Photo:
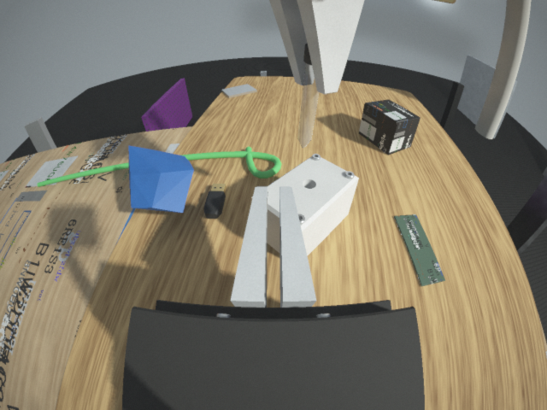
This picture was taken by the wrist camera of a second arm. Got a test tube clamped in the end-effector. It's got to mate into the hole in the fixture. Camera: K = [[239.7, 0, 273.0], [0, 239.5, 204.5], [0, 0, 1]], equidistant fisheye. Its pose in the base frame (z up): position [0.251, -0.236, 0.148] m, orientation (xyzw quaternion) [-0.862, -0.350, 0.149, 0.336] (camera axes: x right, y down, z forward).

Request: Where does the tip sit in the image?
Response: (303, 147)
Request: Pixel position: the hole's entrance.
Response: (309, 183)
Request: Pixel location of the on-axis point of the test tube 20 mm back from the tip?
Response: (306, 121)
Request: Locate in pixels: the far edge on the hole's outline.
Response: (309, 179)
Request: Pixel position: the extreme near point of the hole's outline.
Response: (309, 188)
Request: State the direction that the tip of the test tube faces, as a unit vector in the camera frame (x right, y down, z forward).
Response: [-0.01, 0.55, 0.84]
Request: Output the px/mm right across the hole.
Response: 1.5
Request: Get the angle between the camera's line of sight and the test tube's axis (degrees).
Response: 48
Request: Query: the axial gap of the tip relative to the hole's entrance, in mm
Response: 23.5
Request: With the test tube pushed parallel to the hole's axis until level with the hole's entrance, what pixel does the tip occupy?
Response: (301, 175)
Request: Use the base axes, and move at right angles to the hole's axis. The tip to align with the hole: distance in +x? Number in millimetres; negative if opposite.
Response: +9.6
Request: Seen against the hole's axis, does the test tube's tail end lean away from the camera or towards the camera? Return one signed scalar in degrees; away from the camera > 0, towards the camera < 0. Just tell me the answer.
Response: -9
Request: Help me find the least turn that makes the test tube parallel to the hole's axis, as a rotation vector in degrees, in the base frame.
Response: [-6, -8, 0]
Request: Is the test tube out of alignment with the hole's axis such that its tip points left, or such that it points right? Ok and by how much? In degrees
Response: 4 degrees left
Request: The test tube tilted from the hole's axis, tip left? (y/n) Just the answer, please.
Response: yes
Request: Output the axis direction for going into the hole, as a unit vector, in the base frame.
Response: [0.00, 0.00, -1.00]
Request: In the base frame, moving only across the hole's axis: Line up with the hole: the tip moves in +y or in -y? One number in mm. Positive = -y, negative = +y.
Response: +3.0
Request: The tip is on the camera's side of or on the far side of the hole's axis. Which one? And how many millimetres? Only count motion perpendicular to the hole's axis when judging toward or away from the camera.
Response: 8.0 mm to the far side
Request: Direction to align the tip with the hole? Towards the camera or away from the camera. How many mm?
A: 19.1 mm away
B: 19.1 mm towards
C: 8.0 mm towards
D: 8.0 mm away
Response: C
